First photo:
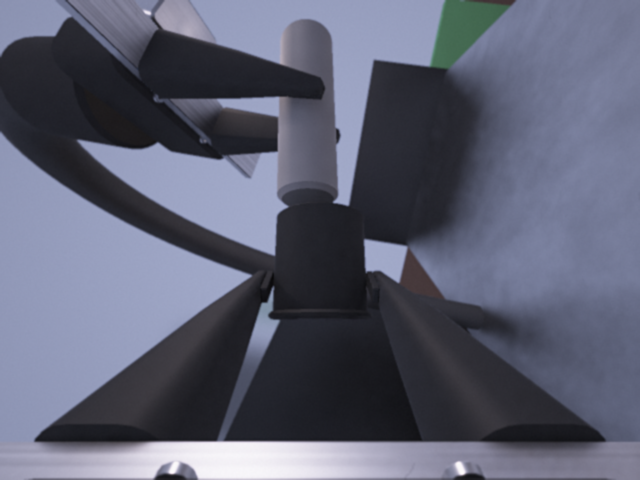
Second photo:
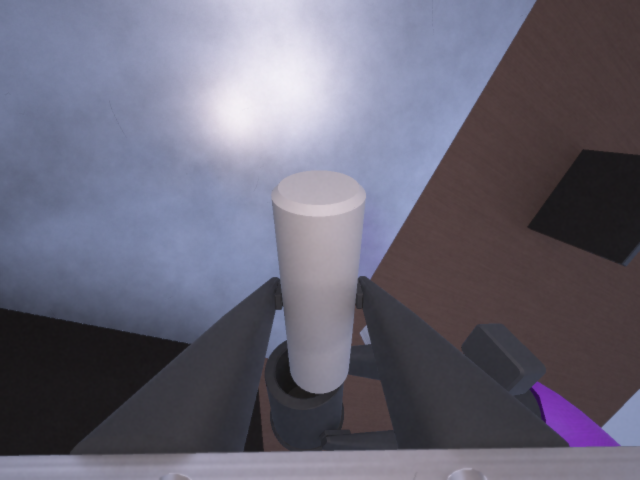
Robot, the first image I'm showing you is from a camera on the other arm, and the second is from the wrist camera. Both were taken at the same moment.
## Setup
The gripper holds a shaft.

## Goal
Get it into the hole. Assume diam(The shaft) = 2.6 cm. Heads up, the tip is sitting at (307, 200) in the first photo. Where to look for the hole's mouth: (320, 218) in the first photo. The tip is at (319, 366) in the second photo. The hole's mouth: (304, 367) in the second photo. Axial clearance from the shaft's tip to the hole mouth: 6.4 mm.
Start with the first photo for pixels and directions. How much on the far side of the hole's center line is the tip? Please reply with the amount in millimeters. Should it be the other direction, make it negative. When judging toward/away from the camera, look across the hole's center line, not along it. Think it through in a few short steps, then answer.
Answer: The first photo: tip at (307, 200), hole at (320, 218)
The second photo: tip at (319, 366), hole at (304, 367)
Let g be the gap along the axis, d the offset away from the first photo's camera, and s the offset to the right in the first photo
s ≈ -5.3 mm
In the first photo it looks 7.9 mm out along the axis: 0.94 g - 0.35 d - 0.01 s = 7.9
In the second photo it looks 6.5 mm across the axis (right is positive): -0.98 d - 0.21 s = 6.5
Solving: g = 6.3 mm, d = -5.5 mm
Answer: -5.5
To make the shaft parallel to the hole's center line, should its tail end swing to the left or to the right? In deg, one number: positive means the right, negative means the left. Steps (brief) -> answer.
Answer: Tip at (307, 200)
50 mm back along its center line: (307, 102)
If it were straight, that would be at (309, 102)
The difference has a component of 2.0 px to the left
At about 2.13 px/mm, that's 2.0 / 2.13 = 0.9 mm
Its tail end leans asin(0.9 / 50) = 1° that way, so its tip points to the right
Answer: 1
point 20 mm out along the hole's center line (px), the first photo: (320, 177)
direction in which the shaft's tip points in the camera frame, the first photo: [0.02, 0.96, -0.28]
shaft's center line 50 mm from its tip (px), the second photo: (319, 284)
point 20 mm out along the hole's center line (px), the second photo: (303, 340)
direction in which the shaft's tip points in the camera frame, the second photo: [0.00, 0.82, 0.58]
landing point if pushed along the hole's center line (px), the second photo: (319, 374)
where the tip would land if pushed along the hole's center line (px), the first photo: (307, 214)
